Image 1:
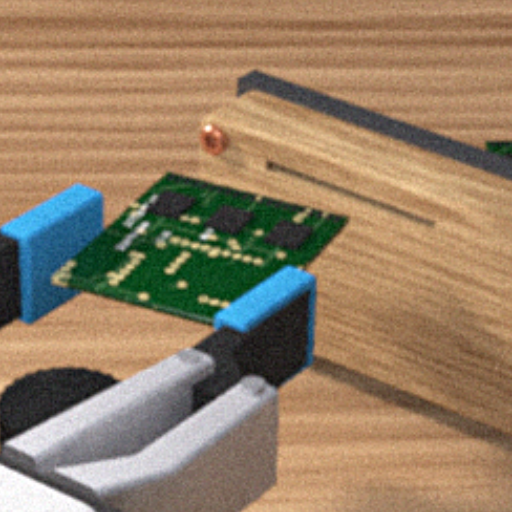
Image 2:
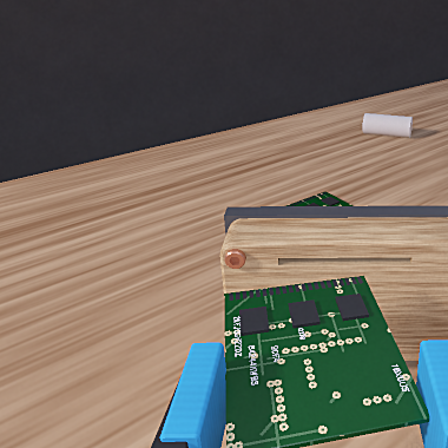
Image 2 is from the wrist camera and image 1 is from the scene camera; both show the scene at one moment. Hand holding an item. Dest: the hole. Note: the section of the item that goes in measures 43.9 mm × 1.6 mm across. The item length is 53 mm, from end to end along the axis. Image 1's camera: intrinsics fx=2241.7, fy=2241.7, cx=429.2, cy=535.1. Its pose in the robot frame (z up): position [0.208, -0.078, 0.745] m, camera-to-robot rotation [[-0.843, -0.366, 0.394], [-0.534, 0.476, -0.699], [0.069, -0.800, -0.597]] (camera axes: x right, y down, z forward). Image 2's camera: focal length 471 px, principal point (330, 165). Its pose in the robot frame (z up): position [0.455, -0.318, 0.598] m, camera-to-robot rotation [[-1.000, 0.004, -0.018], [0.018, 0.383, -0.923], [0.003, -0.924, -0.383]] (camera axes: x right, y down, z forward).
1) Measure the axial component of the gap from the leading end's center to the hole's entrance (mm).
12

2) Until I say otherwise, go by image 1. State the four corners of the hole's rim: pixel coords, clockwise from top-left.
(266, 159), (435, 221), (434, 232), (265, 170)

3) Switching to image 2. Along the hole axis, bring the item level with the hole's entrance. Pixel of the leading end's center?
(297, 263)

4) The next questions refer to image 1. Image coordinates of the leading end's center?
(257, 196)

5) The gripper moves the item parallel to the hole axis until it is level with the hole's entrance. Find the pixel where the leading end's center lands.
(290, 176)

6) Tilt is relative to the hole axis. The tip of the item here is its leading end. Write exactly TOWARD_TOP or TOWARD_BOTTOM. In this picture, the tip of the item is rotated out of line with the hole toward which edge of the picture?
TOWARD_TOP

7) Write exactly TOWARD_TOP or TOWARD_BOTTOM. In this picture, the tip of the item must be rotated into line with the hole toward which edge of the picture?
TOWARD_BOTTOM

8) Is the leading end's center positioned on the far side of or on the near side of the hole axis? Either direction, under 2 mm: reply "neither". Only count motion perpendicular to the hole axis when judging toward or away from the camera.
far side

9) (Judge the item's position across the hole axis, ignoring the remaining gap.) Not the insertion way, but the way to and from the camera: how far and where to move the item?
12 mm closer to the camera

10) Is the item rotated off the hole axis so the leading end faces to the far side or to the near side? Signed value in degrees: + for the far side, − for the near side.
8

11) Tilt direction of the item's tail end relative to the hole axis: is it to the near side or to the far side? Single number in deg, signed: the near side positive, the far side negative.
8

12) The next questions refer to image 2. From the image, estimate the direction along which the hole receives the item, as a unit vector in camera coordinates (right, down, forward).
[-0.02, -0.38, 0.92]

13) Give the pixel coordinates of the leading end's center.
(296, 285)

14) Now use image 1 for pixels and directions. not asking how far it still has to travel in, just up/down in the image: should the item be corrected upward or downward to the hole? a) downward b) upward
a

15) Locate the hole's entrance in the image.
(348, 195)

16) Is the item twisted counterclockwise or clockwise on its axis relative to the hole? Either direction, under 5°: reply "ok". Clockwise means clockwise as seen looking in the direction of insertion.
ok

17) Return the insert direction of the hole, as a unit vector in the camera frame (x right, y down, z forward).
[0.53, -0.48, 0.70]

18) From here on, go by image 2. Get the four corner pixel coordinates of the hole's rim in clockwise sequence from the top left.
(277, 258), (412, 257), (411, 264), (278, 265)

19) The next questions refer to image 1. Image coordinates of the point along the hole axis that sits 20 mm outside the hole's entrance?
(297, 229)

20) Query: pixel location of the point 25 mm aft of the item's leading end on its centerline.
(208, 245)

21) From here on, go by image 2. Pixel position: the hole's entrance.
(345, 261)

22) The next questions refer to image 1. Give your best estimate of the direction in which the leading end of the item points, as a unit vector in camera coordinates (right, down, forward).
[0.36, -0.53, 0.77]

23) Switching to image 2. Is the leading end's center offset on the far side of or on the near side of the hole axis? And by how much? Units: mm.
1 mm to the far side
